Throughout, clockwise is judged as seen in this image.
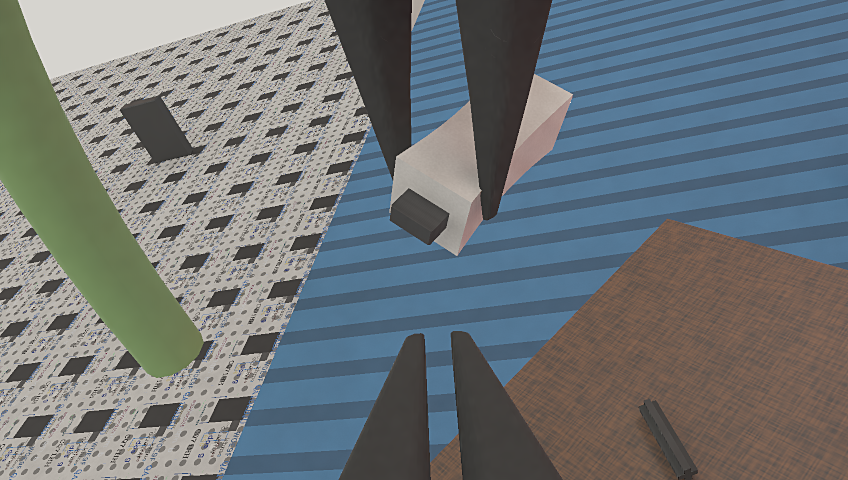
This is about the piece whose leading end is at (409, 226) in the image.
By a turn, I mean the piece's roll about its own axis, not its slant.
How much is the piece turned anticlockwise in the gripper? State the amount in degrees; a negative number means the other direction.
-27
